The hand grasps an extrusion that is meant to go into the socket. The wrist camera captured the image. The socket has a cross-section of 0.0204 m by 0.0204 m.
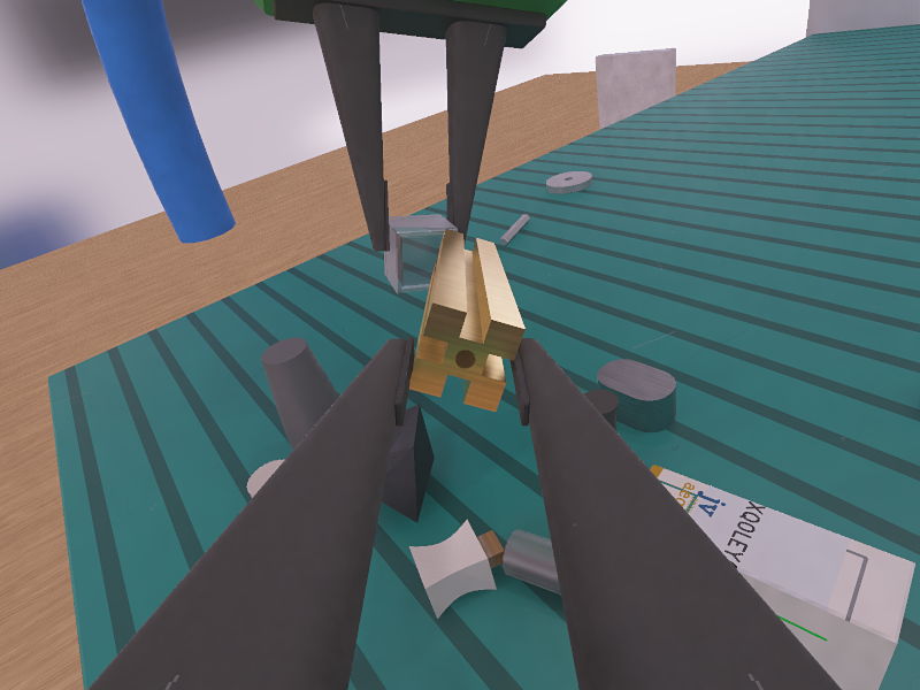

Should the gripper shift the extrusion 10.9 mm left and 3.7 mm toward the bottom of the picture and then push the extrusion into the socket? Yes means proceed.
No. Tilt the extrusion's back end 18 deg right and 7 deg toward the bottom of the picture, pivoting on its leading end. Turn it 16 deg counterclockwise, as seen from its back end. Then make that move, and guide it straight in.

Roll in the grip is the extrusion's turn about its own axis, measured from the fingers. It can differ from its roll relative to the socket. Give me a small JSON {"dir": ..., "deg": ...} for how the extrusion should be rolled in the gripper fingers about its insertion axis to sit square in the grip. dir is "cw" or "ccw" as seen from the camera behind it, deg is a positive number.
{"dir": "ccw", "deg": 17}

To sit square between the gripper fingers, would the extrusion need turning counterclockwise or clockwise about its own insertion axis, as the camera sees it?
Counterclockwise
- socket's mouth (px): (427, 261)
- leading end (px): (462, 260)
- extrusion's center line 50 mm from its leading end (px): (463, 291)
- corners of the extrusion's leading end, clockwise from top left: (445, 228), (494, 243), (479, 290), (431, 276)
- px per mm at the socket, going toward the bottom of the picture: 2.3
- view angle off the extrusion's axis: 11 deg
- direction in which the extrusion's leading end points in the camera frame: [0.00, -0.34, 0.94]
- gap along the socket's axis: 13.3 mm
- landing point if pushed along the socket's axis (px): (452, 250)
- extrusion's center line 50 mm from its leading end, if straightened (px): (512, 307)
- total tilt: 20 deg
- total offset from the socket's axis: 11.5 mm
